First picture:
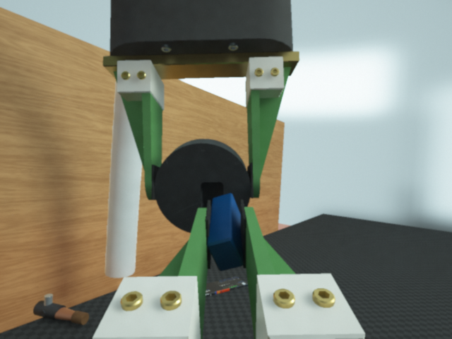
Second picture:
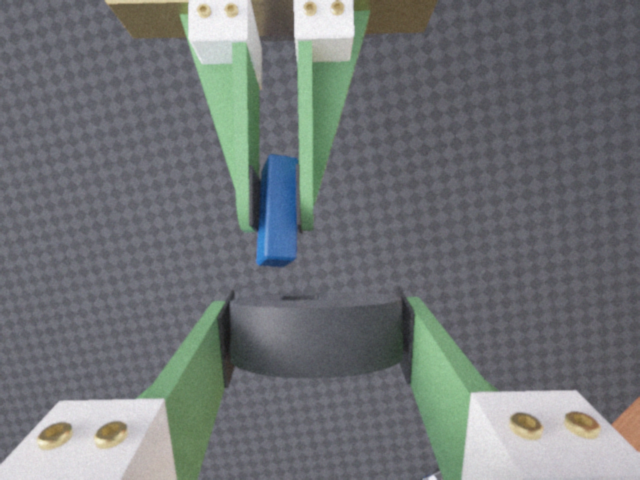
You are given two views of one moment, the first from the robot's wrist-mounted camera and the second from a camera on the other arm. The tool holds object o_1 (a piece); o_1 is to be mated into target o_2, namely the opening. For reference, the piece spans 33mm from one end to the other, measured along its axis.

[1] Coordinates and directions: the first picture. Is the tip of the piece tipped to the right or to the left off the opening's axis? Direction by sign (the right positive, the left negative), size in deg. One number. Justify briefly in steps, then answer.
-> Tip at (226, 207)
30 mm back along its center line: (225, 250)
If it were straight, that would be at (227, 238)
The difference has a component of 1.7 px to the left
At about 2.69 px/mm, that's 1.7 / 2.69 = 0.6 mm
Its tail end leans asin(0.6 / 30) = 1° that way, so its tip points to the right
=> 1
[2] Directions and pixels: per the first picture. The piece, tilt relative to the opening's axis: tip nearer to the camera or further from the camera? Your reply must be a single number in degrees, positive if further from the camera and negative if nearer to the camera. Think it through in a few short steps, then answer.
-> If it were straight, the piece would be seen about 22° from end-on
It's seen about 33° from end-on
Its tail end leans 33 - 22 = 11° further from the camera, so its tip points nearer to the camera
=> -11
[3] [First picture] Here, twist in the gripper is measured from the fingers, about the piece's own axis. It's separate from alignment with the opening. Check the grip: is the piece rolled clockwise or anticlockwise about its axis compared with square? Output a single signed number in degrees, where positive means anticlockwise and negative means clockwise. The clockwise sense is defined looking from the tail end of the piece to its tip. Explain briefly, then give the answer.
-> Across its tip, its midline runs from (218, 209) to (235, 204)
Square in the fingers, that would run from (218, 207) to (235, 207)
So it's rolled about 19° anticlockwise
=> 19
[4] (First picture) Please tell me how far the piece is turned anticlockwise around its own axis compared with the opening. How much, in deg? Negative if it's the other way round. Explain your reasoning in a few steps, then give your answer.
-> Across its tip, its midline runs from (218, 209) to (235, 204)
Matched to the opening, that would run from (218, 207) to (235, 206)
So it's rolled about 19° anticlockwise
=> 19
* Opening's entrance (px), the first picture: (212, 197)
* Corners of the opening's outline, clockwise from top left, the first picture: (200, 182), (223, 181), (224, 211), (201, 211)
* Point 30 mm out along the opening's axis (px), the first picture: (209, 222)
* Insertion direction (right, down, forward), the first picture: [0.00, -0.26, 0.97]
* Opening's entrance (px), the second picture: (300, 297)
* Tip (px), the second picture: (275, 263)
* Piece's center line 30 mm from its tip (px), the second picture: (279, 172)
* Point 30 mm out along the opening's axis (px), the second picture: (298, 199)
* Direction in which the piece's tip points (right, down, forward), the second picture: [-0.01, 0.97, -0.24]
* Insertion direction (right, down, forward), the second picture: [0.02, 1.00, -0.06]
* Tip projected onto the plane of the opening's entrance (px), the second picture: (276, 297)
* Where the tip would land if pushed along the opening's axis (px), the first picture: (226, 199)
